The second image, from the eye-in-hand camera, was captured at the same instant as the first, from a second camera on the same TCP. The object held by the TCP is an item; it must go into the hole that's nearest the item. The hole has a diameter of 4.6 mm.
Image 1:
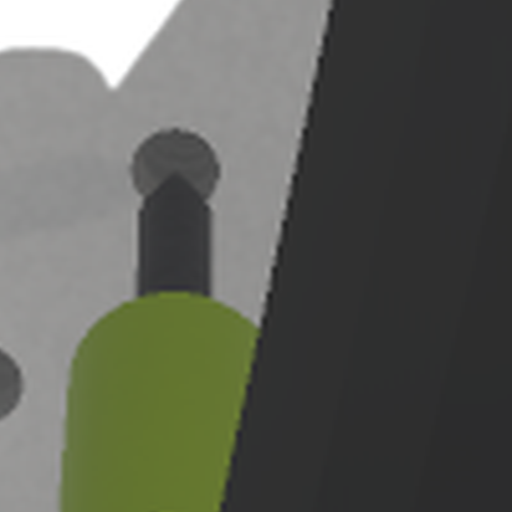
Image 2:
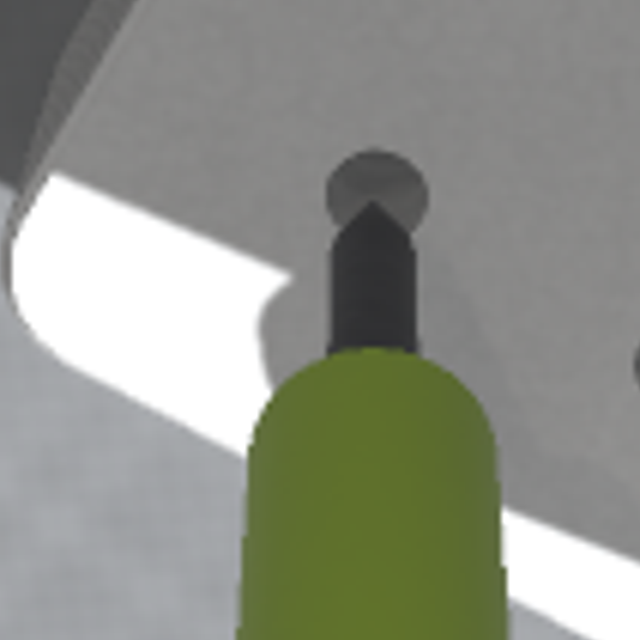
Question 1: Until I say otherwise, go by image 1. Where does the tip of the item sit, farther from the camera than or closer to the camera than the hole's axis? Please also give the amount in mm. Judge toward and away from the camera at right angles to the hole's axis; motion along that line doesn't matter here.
0 mm
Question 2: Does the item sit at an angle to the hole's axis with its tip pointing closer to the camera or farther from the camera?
closer
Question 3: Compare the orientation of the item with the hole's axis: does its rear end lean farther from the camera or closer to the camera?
farther
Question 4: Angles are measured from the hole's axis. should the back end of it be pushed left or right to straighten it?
left
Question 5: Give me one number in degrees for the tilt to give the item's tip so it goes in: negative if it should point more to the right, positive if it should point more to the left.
-3.3°
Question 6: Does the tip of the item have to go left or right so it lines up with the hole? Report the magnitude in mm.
0 mm
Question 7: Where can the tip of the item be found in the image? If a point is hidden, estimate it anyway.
(175, 175)
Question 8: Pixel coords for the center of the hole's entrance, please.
(175, 171)
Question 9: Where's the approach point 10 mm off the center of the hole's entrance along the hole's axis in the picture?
(164, 235)
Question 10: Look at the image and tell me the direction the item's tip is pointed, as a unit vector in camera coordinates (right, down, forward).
[-0.01, -0.39, 0.92]
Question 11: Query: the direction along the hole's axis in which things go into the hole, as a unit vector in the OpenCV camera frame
[0.04, -0.33, 0.94]
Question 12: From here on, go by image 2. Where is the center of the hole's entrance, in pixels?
(376, 197)
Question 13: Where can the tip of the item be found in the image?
(372, 207)
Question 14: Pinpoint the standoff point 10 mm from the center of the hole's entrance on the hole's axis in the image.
(363, 302)
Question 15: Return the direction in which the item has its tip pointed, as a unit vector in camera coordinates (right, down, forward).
[-0.01, -0.39, 0.92]
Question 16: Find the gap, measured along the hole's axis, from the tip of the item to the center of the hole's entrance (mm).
1
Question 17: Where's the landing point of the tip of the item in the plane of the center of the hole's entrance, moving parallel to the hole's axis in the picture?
(373, 196)
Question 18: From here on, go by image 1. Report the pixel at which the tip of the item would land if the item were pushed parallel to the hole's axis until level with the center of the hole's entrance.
(176, 169)
